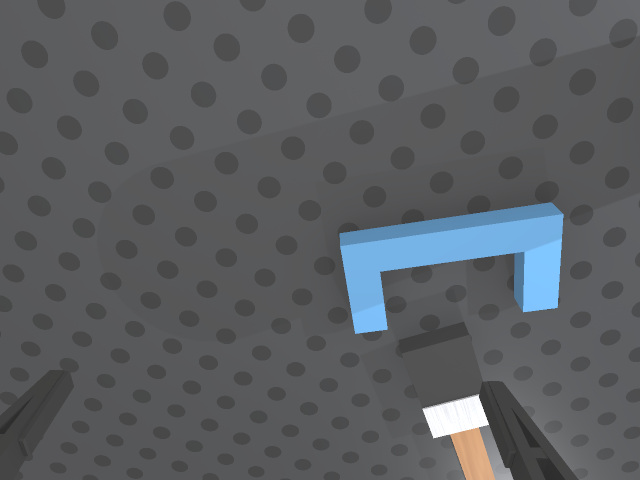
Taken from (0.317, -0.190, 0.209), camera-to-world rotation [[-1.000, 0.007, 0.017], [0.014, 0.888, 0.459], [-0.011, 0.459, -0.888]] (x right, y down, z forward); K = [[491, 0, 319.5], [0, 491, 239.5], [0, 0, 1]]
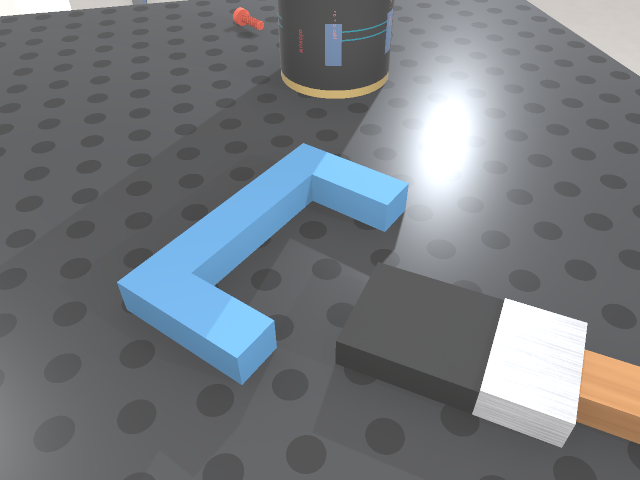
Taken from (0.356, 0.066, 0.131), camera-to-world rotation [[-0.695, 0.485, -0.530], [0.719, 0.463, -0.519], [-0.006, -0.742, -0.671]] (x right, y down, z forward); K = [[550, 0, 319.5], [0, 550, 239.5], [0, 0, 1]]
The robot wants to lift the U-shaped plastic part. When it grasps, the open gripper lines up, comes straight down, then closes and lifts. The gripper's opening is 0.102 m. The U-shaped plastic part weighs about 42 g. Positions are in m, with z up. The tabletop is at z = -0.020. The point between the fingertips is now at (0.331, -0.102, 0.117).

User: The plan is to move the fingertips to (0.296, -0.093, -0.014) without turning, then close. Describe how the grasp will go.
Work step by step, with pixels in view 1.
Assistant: Open fingertips: (267, 203) and (474, 208)
Their height above the table: 0.006 m
Way in: clear.
Between the pads: nothing. They close 0.003 m to the side of it.
Answer: The fingers miss it, and close on air.

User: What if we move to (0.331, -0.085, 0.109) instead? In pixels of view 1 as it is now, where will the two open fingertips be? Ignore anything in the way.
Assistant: (98, 404) and (464, 413)

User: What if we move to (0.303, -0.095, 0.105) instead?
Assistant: (195, 367) and (563, 376)
